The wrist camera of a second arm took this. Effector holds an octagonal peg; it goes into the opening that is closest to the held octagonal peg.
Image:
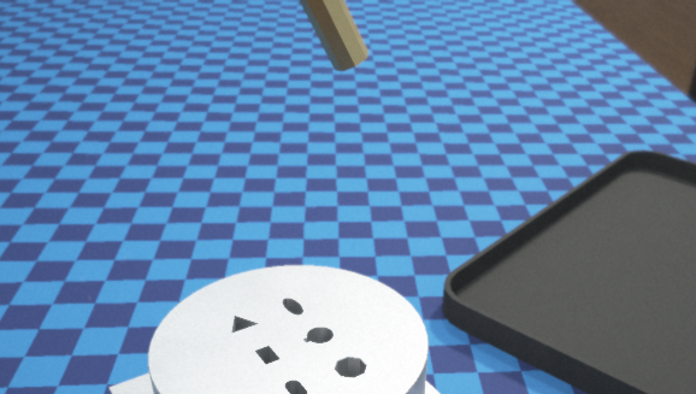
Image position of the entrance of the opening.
(350, 366)

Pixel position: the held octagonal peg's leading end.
(351, 61)

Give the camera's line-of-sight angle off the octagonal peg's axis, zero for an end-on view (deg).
70°

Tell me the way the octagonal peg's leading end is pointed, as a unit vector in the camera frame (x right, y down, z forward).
[0.39, 0.69, 0.61]

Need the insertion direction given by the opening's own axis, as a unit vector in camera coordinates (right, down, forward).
[-0.05, 0.83, 0.56]

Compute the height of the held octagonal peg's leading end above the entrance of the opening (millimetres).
89.5 mm

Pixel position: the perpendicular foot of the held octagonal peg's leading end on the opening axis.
(350, 63)

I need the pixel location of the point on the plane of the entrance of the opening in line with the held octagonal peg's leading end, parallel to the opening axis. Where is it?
(351, 363)

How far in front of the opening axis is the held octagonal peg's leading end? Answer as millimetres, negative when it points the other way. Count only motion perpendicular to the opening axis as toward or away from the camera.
-1.6

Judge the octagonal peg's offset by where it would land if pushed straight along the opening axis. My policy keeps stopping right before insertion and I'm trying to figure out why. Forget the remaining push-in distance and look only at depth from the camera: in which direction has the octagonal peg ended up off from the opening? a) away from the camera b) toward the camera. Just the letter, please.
a

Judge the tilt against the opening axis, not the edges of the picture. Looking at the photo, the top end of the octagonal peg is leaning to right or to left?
left

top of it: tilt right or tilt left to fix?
right

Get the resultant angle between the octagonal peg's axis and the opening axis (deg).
26°
